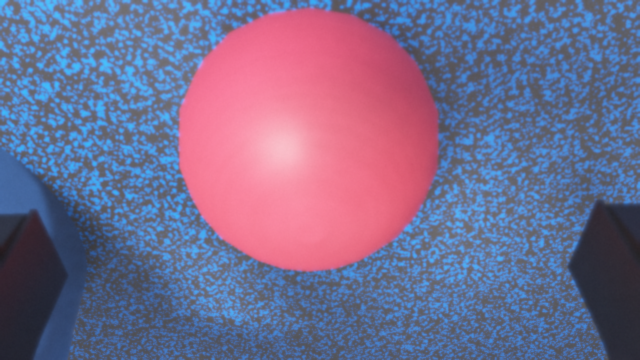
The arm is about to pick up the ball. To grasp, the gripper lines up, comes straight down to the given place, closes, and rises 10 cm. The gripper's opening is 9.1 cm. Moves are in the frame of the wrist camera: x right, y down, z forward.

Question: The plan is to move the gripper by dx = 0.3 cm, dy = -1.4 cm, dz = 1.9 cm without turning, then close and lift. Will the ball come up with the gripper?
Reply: Yes.

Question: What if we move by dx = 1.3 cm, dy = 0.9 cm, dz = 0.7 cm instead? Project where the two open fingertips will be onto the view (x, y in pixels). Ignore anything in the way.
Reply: (141, 288) and (630, 280)

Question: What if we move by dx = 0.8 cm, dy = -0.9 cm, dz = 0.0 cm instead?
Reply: (101, 193) and (627, 184)
